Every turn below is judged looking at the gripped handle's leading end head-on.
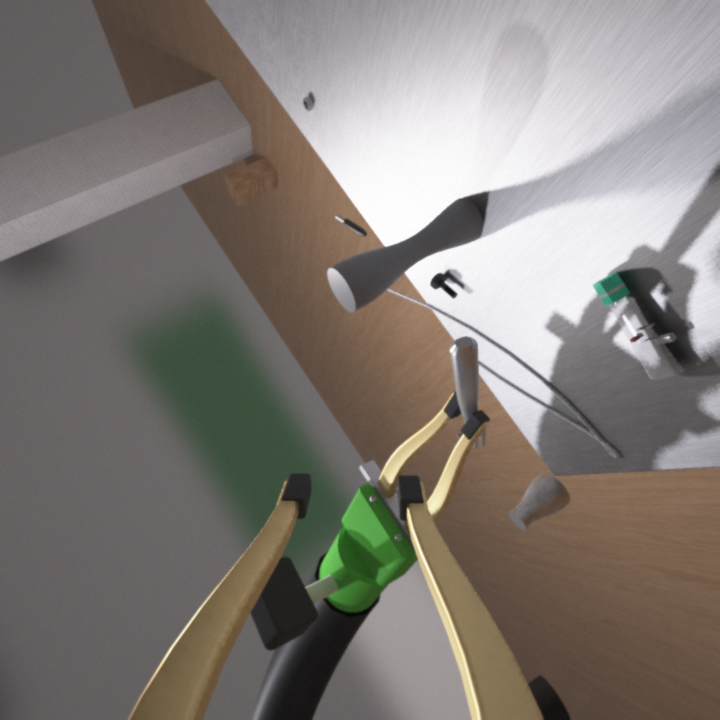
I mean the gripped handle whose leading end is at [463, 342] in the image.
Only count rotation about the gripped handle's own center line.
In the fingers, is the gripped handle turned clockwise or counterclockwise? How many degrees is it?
Clockwise, 22°
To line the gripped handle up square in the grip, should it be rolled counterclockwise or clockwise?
Counterclockwise
